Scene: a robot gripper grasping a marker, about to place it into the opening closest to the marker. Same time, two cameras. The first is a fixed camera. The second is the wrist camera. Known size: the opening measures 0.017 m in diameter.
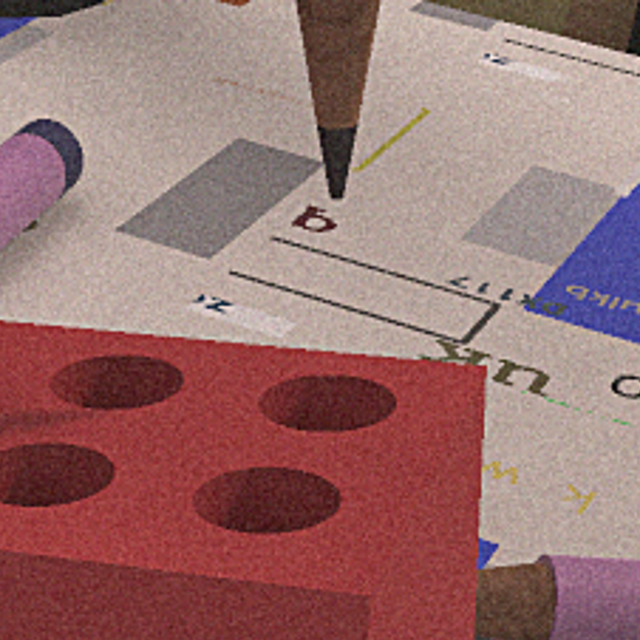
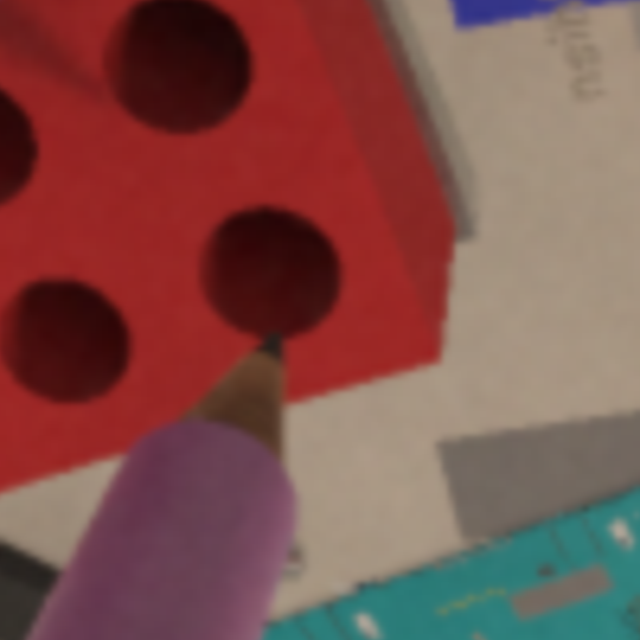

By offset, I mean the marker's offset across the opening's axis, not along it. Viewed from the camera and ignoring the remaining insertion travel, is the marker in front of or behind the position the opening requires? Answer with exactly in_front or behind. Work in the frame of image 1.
behind
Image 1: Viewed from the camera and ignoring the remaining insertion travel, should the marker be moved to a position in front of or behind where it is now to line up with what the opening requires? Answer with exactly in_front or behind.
in_front
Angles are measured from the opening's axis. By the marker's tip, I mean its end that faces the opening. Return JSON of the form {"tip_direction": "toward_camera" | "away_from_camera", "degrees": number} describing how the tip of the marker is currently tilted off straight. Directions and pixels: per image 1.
{"tip_direction": "away_from_camera", "degrees": 2.7}
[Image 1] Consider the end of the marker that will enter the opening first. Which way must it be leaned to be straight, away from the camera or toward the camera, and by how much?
Toward the camera, 2.7°
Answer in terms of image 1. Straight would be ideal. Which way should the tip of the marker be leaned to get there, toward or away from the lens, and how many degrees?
Toward the lens, 2.7°
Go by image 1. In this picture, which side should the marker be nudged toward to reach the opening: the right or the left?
It should be nudged toward the left.
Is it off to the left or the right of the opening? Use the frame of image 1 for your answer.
right
